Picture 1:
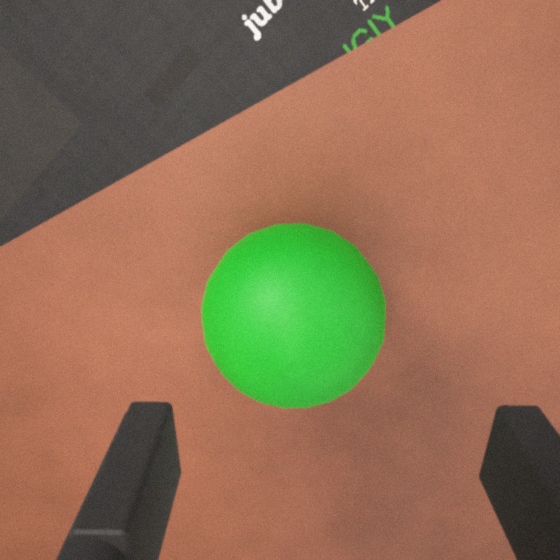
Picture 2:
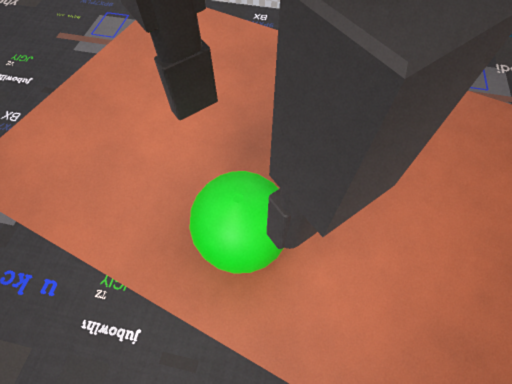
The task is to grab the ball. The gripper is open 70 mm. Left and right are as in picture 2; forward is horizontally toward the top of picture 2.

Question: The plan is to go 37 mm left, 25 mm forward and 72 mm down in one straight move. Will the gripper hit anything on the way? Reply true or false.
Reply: true
